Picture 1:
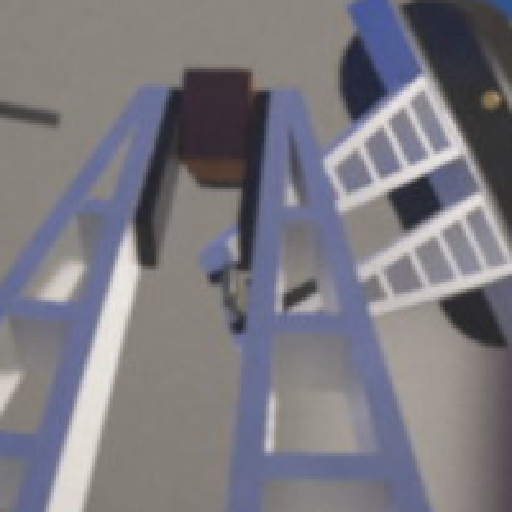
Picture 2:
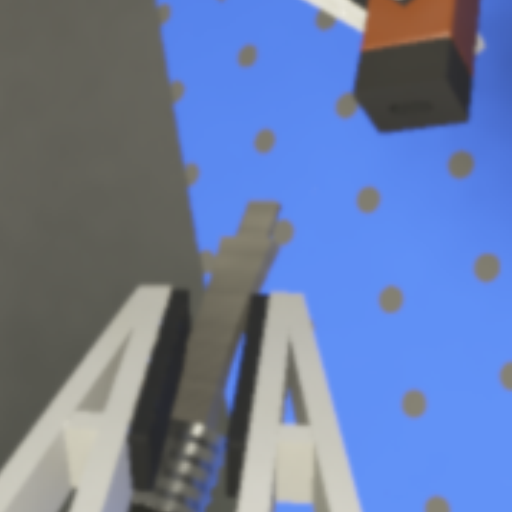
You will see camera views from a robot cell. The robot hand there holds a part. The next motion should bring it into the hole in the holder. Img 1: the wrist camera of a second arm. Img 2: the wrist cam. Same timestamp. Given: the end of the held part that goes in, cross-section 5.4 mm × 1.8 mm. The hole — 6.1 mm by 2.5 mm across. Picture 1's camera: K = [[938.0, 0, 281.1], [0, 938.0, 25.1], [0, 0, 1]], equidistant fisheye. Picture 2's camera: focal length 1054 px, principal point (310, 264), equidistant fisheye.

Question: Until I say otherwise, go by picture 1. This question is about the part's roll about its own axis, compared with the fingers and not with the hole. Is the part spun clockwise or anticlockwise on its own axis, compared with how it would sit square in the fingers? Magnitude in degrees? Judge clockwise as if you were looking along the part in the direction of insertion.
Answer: anticlockwise, 26°

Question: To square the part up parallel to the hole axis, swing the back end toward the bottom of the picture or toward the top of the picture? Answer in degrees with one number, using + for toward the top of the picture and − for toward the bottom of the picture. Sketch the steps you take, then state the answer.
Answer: Tip at (226, 277)
30 mm back along its center line: (244, 306)
If it were straight, that would be at (240, 287)
The difference has a component of 19.2 px toward the bottom of the picture
At about 4.88 px/mm, that's 19.2 / 4.88 = 3.9 mm
Its back end leans asin(3.9 / 30) = 7° that way, so its tip points toward the top of the picture
Answer: 7

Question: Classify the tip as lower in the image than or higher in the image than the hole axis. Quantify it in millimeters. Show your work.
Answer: Tip at (226, 277), hole at (230, 148)
Gap along the axis ≈ 12.1 mm
Pushed straight in, it lands at (219, 273)
Its miss has a component of 124.7 px toward the bottom of the picture
Scale that way ≈ 6.14 px/mm
Offset = 124.7 / 6.14 = 20.3 mm
Answer: lower, 20.3 mm
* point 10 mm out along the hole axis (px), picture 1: (235, 160)
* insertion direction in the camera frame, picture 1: [-0.03, -0.33, -0.94]
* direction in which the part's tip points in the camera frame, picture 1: [-0.07, -0.45, -0.89]
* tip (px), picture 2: (265, 203)
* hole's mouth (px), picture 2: (411, 107)
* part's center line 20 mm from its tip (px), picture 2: (216, 333)
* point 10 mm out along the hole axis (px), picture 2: (402, 170)
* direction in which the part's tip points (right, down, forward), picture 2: [0.29, -0.86, 0.41]
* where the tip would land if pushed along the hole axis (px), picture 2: (280, 131)

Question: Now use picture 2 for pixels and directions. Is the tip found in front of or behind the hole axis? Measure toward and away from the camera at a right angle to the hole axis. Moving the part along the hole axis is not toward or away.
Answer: behind

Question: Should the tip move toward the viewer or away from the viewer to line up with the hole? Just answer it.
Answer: toward
